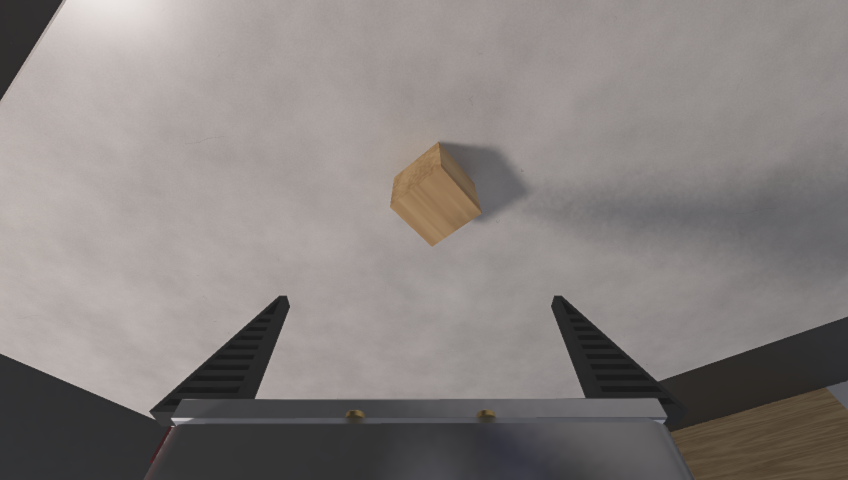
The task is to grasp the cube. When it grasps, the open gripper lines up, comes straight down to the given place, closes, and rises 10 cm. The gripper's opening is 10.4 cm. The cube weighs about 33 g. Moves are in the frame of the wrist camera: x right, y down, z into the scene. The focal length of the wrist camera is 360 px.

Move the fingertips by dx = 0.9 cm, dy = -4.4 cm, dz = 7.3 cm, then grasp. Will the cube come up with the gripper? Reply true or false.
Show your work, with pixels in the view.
Open fingertips: [349, 205] and [523, 206]
Their height above the table: 3.1 cm
Way in: clear.
The fingers overlap it by 0.7 cm from their tips.
Width at the pads: 5.2 cm
Once gripped, the pads press on it about 15° from head-on.
Weight: about 33 g
Center of mass: [435, 194], 0.1 cm horizontally from the middle of where it's gripped
The pads can hold that.
Answer: true

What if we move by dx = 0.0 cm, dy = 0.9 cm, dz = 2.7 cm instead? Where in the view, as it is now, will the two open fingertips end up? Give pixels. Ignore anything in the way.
[310, 310] and [531, 310]

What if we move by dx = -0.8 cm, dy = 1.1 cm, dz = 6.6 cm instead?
[317, 301] and [497, 301]

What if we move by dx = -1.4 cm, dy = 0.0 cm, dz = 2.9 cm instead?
[281, 290] and [500, 290]

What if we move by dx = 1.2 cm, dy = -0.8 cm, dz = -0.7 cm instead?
[313, 282] and [590, 282]
